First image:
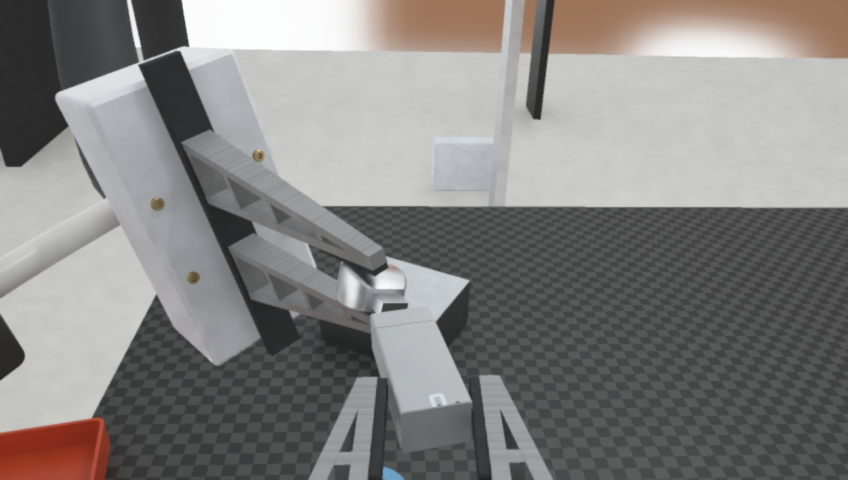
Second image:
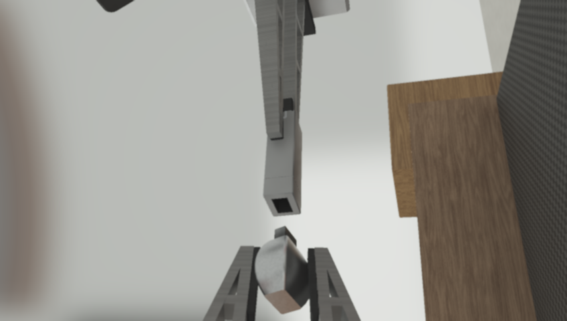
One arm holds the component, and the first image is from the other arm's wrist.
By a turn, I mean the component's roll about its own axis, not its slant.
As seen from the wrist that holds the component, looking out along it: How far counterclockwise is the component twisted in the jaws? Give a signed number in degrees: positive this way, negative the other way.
30

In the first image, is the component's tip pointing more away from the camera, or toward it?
Toward

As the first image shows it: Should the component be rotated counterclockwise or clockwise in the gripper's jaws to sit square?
Counterclockwise
